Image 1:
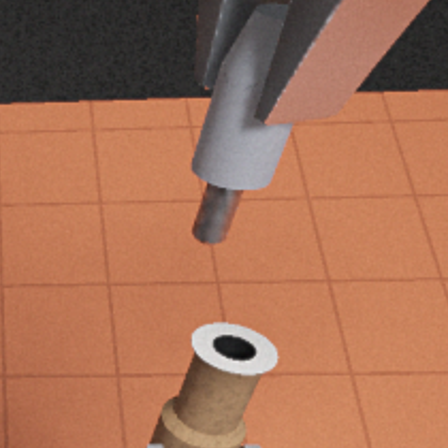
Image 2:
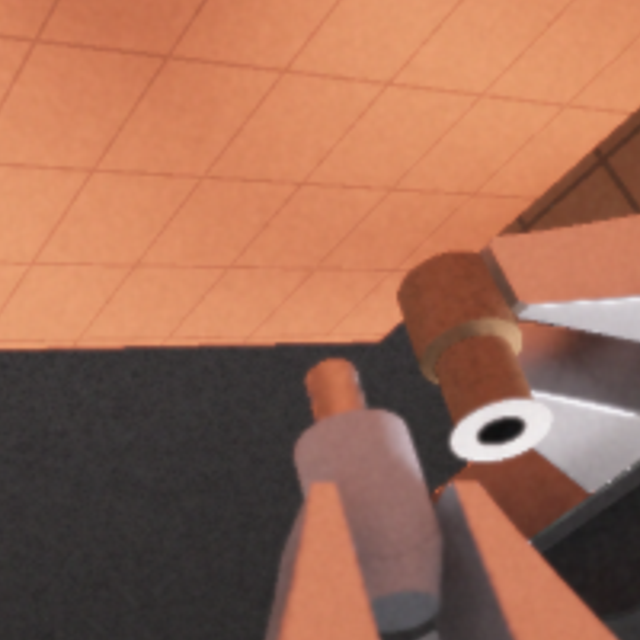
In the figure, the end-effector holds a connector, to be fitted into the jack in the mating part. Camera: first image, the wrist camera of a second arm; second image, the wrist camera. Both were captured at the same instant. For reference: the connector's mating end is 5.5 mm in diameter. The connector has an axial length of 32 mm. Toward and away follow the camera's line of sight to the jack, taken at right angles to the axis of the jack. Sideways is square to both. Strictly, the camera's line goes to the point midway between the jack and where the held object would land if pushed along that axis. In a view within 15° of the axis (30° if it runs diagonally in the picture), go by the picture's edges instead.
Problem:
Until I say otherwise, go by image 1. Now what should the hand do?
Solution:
Move the connector 0.009 m right and 0.026 m closer to the camera. Then guide it straight in.
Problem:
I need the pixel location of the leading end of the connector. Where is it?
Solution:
(207, 239)
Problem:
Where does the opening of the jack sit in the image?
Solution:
(234, 347)
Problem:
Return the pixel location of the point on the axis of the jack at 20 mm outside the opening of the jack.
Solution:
(292, 210)
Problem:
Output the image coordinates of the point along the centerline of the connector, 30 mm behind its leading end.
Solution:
(279, 31)
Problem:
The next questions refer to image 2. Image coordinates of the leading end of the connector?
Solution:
(329, 371)
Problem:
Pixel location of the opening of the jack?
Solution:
(501, 431)
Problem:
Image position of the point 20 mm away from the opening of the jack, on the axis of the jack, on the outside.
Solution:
(553, 565)
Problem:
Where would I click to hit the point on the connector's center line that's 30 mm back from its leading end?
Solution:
(392, 592)
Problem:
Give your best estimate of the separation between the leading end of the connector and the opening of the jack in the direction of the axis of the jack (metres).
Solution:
0.001 m
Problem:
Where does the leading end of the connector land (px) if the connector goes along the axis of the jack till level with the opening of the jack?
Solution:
(326, 363)
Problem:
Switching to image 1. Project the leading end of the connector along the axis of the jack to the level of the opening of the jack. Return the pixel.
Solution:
(204, 246)
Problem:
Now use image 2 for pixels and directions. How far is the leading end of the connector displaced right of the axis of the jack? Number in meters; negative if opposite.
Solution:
-0.016
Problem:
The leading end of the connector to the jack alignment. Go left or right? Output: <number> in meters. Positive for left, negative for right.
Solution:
-0.016
